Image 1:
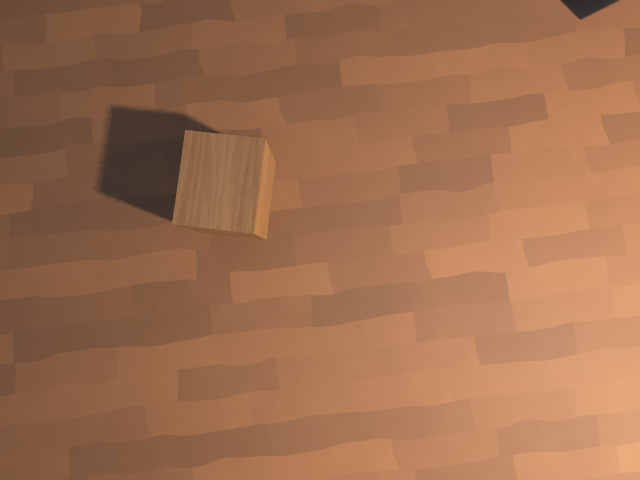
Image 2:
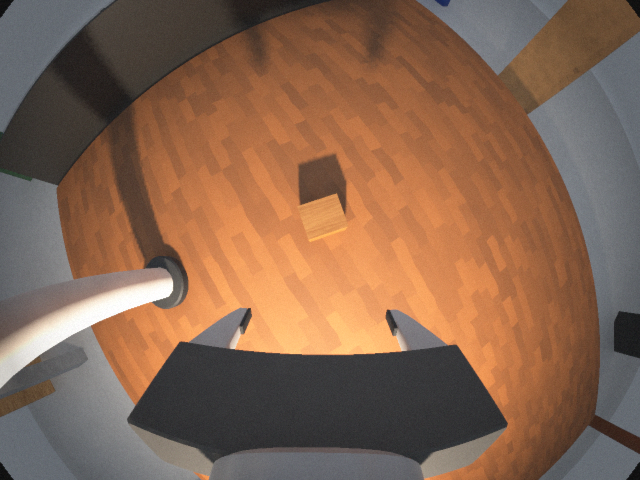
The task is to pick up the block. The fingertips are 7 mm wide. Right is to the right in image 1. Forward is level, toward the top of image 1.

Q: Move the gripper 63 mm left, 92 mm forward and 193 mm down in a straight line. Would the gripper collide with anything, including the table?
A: Yes
